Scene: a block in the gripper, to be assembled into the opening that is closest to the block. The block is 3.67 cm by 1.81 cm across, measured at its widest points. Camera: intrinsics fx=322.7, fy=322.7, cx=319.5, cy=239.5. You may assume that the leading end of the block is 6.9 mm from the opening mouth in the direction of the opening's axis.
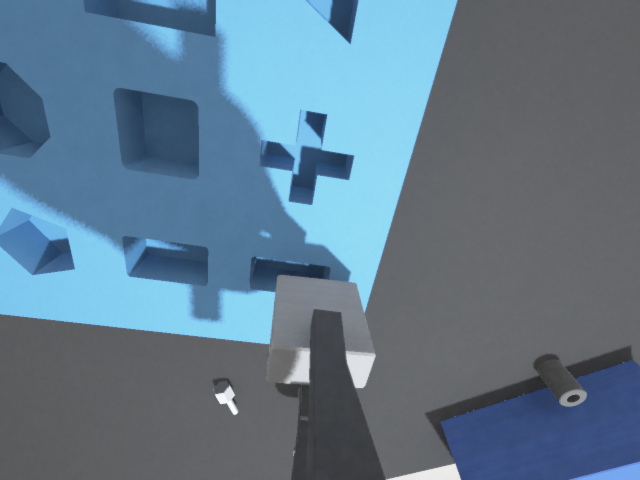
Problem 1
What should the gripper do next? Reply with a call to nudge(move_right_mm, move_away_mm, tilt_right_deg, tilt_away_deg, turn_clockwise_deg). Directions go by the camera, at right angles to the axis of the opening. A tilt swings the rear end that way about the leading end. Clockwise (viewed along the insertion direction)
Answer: nudge(-12.6, -3.0, -3, 0, 0)
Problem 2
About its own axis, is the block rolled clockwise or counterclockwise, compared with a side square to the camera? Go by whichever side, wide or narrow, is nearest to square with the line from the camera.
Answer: clockwise
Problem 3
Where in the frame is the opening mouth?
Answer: (289, 278)
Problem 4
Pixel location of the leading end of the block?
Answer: (315, 293)
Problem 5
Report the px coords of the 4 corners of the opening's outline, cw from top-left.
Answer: (251, 256), (331, 266), (324, 298), (248, 289)
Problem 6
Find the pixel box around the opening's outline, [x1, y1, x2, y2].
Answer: [248, 256, 331, 298]
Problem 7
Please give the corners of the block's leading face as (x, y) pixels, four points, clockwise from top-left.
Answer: (279, 275), (355, 283), (347, 310), (275, 303)
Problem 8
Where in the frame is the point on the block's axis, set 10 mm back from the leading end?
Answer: (315, 307)
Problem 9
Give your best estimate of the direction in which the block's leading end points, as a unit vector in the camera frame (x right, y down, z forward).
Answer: [-0.06, -0.47, 0.88]
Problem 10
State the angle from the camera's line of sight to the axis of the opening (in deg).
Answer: 35°
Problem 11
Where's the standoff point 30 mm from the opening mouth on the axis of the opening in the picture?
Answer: (283, 321)
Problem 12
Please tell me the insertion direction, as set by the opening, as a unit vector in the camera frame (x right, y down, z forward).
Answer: [-0.01, -0.47, 0.88]
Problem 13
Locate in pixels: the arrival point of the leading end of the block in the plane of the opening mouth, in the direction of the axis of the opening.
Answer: (315, 284)
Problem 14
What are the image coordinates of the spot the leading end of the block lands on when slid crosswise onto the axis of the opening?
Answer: (288, 286)
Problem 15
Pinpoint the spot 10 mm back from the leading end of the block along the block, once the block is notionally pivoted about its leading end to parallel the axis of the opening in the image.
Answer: (314, 307)
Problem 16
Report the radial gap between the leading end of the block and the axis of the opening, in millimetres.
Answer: 13 mm
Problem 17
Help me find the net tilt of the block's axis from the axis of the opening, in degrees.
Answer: 3°
